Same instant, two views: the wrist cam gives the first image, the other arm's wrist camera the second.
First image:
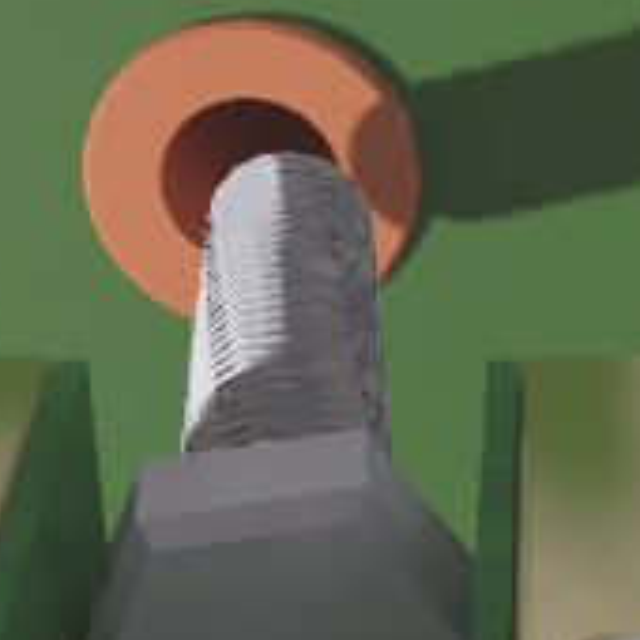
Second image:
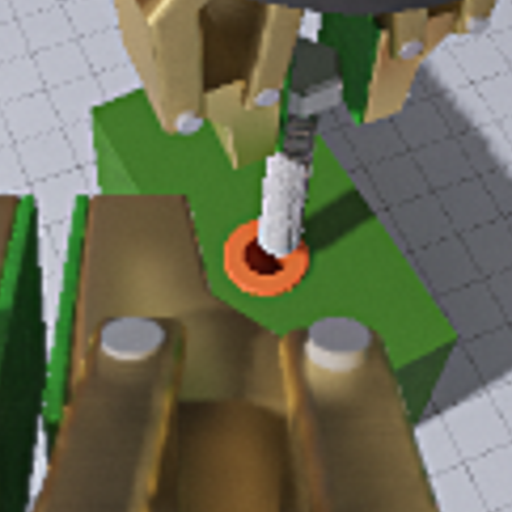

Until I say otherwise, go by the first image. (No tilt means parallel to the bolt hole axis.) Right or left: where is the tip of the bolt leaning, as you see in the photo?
left
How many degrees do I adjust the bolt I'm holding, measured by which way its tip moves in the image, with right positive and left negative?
2°
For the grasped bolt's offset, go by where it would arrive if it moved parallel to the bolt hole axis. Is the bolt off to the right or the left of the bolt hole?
It's off to the right.
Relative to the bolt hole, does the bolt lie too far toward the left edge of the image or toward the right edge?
It lies too far toward the right edge.
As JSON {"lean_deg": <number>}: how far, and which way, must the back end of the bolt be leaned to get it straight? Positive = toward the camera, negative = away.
{"lean_deg": -7}
